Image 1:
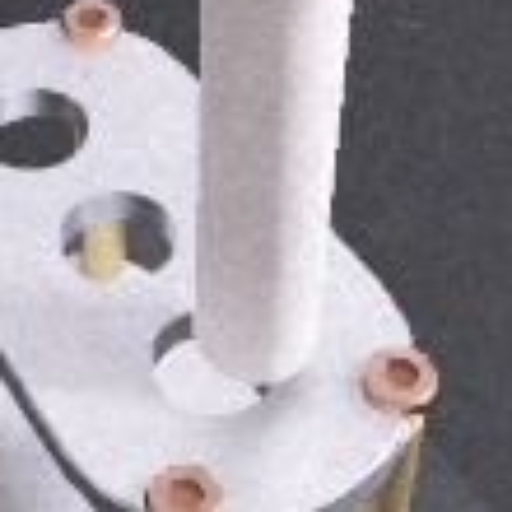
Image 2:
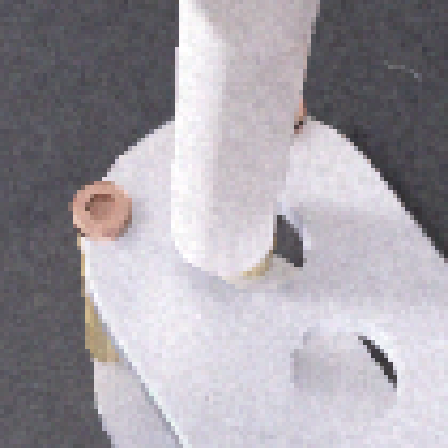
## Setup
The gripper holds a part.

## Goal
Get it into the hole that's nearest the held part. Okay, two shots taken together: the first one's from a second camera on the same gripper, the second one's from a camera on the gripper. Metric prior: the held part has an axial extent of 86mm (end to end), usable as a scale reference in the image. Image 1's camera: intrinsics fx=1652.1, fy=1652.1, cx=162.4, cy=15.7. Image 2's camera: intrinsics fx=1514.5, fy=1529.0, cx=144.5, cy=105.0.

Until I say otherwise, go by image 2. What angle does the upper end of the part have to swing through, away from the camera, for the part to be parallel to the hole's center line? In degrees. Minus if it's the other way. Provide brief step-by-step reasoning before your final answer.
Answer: If it were straight, the part would be seen about 24° from end-on
It's seen about 24° from end-on
Its upper end leans 24 - 24 = 0°
So: 0

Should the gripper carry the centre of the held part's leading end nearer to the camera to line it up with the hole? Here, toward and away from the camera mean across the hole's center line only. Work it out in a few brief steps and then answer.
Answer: Image 2: leading end at [222, 230], hole at [255, 239]
Image 1: leading end at [254, 339], hole at [213, 360]
Let g be the gap along the axis, d the offset away from image 2's camera, and s the offset to the right in image 2
s ≈ -3.3 mm
In image 2 it looks 0.3 mm out along the axis: 0.4 g + 0.91 d + 0.02 s = 0.3
In image 1 it looks 1.9 mm out along the axis: 0.58 g - 0.81 d + 0.1 s = 1.9
Solving: g = 2.7 mm, d = -0.8 mm
So: No
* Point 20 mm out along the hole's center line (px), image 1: [217, 204]
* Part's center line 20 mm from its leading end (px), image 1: [264, 177]
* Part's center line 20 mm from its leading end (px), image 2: [233, 137]
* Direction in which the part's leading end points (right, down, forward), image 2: [0.00, 0.47, 0.88]
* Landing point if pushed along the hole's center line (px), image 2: [221, 241]
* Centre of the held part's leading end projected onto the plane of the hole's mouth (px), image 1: [253, 358]
